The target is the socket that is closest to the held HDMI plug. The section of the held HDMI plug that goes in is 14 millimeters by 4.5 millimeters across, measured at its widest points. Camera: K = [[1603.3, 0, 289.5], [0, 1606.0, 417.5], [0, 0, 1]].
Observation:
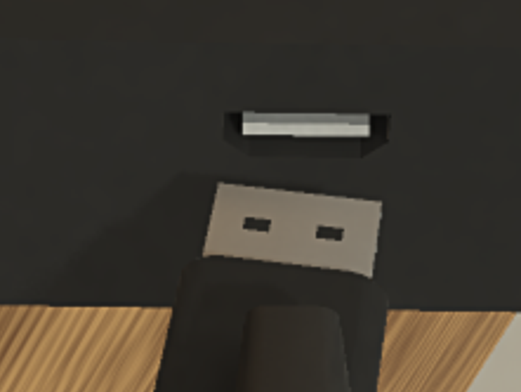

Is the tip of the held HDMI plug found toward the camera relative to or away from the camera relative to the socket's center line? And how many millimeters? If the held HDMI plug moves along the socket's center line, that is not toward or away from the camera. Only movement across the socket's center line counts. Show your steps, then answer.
Tip at (299, 207), socket at (305, 135)
Gap along the axis ≈ 7.5 mm
Pushed straight in, it lands at (299, 147)
Its miss has a component of 11.6 px away from the camera
Scale that way ≈ 8.39 px/mm
Offset = 11.6 / 8.39 = 1.4 mm
=> away, 1.4 mm
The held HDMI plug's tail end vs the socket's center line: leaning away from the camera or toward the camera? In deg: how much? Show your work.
If it were straight, the held HDMI plug would be seen about 45° from end-on
It's seen about 50° from end-on
Its tail end leans 50 - 45 = 5° away from the camera, so its tip points toward the camera
=> away, 5 degrees
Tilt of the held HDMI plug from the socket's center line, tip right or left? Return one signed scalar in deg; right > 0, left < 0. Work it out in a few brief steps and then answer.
Tip at (299, 207)
10 mm back along its center line: (283, 299)
If it were straight, that would be at (300, 294)
The difference has a component of 17.3 px left
At about 12.09 px/mm, that's 17.3 / 12.09 = 1.4 mm
Its tail end leans asin(1.4 / 10) = 8° that way, so its tip points right
=> 8
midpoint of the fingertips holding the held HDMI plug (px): (289, 384)
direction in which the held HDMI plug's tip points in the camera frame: [0.14, -0.83, 0.54]
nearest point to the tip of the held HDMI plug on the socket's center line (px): (306, 196)
